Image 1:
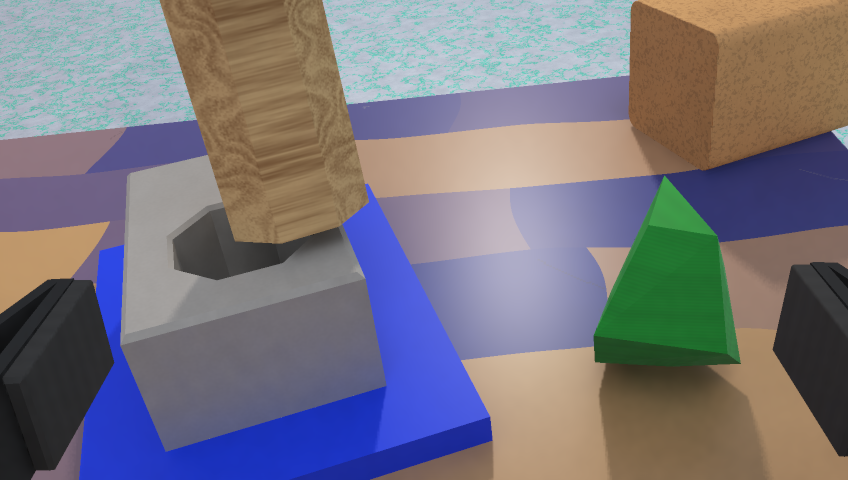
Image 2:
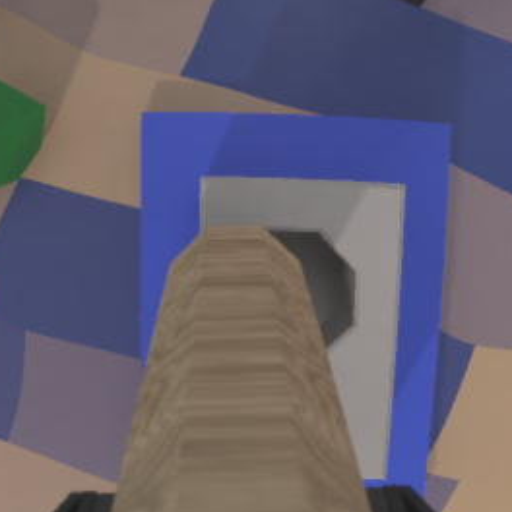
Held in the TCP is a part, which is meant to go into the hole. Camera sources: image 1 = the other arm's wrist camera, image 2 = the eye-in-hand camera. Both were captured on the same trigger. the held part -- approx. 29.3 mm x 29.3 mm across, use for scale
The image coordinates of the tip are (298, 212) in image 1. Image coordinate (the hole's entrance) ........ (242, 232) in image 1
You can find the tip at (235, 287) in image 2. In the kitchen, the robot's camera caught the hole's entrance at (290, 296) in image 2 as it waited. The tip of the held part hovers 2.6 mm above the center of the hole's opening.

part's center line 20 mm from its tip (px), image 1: (274, 124)
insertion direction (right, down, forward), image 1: [0.12, 0.83, 0.54]
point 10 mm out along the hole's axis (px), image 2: (293, 303)
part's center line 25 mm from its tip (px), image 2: (236, 323)
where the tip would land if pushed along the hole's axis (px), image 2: (235, 286)
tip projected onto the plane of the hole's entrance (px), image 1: (301, 222)
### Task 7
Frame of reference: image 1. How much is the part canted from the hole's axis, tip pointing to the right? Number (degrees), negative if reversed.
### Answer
+1.2
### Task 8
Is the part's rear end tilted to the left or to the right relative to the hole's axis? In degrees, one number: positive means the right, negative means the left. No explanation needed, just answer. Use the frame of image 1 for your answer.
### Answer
-1.2
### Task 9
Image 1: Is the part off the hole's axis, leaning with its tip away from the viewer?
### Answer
no
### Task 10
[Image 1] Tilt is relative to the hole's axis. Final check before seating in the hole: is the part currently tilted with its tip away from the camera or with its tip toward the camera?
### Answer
It is tilted with its tip 9.3° toward the camera.
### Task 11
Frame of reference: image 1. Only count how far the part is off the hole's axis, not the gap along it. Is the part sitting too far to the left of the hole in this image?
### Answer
No
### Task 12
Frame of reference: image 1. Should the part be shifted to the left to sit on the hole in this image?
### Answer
Yes
